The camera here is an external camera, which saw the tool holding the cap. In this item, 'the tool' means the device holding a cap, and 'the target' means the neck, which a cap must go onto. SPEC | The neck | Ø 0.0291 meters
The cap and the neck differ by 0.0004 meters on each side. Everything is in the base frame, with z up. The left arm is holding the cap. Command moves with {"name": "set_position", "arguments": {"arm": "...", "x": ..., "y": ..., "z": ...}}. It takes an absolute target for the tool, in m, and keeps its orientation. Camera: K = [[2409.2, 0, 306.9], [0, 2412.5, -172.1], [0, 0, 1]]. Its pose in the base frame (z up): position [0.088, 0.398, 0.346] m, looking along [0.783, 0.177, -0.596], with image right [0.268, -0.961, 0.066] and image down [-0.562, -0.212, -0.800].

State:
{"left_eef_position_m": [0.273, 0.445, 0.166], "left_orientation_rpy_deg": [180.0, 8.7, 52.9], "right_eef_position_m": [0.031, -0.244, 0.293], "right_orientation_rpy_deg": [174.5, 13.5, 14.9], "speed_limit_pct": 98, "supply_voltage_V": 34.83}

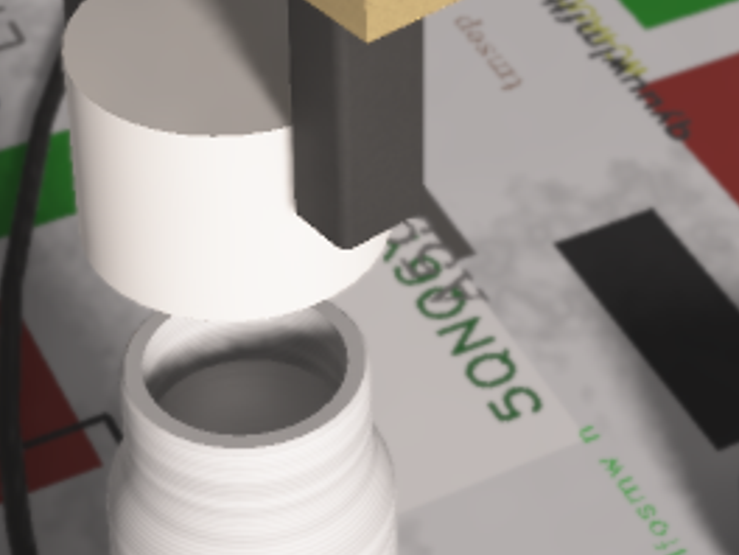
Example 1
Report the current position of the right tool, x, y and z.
[0.031, -0.244, 0.293]
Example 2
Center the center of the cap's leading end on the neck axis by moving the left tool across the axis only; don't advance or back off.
{"name": "set_position", "arguments": {"arm": "left", "x": 0.273, "y": 0.445, "z": 0.166}}
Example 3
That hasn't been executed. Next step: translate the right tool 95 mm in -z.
{"name": "set_position", "arguments": {"arm": "right", "x": 0.031, "y": -0.244, "z": 0.198}}
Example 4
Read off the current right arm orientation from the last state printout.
[174.5, 13.5, 14.9]
